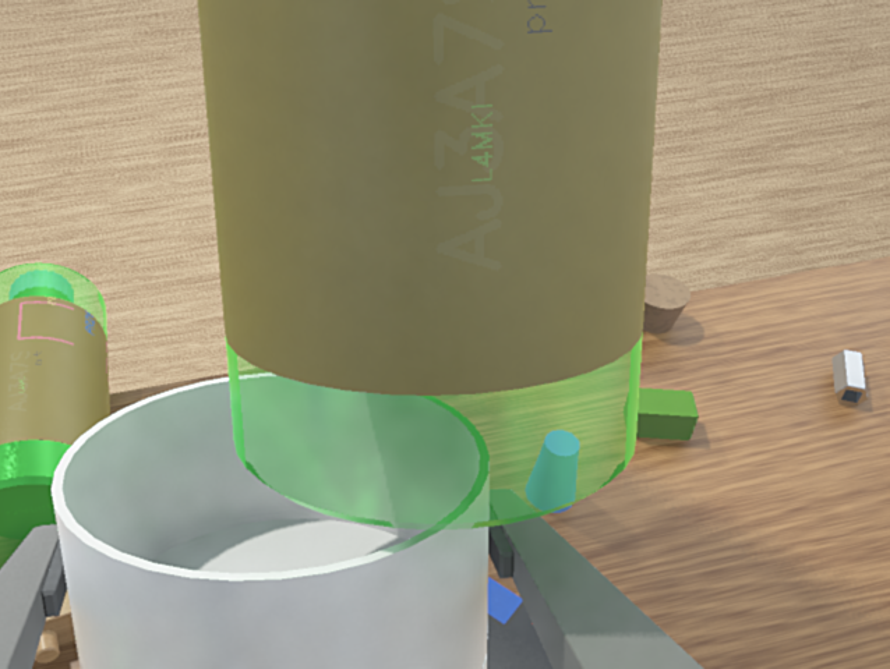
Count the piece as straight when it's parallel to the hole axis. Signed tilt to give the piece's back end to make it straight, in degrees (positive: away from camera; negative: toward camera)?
-2°

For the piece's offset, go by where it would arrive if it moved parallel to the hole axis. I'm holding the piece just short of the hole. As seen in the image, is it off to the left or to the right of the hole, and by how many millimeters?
To the right, 23.7 mm

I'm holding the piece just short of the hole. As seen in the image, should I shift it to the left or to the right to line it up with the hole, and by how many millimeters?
To the left, 23.7 mm
